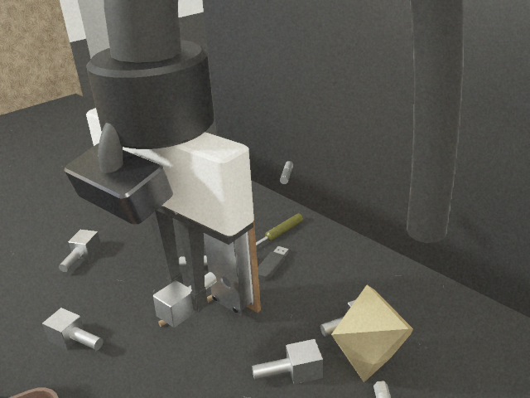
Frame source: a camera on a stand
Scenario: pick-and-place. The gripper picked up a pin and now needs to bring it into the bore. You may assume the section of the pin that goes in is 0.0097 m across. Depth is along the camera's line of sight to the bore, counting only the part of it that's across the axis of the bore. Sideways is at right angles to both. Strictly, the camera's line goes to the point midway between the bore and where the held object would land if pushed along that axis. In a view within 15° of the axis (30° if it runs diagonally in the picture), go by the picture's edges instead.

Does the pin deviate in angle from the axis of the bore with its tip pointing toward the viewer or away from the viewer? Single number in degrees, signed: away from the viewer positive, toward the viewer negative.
1.8
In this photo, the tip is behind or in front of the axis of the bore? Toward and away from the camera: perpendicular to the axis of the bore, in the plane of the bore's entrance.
in front
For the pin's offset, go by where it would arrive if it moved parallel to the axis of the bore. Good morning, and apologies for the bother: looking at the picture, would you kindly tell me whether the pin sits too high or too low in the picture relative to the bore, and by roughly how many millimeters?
Too high, by 10 mm
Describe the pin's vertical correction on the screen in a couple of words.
Move it down
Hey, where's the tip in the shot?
(212, 277)
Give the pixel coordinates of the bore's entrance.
(225, 282)
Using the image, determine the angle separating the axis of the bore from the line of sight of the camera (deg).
59.2°
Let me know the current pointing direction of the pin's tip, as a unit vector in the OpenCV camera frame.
[0.64, -0.39, 0.66]
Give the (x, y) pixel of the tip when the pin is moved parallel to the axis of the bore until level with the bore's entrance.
(223, 269)
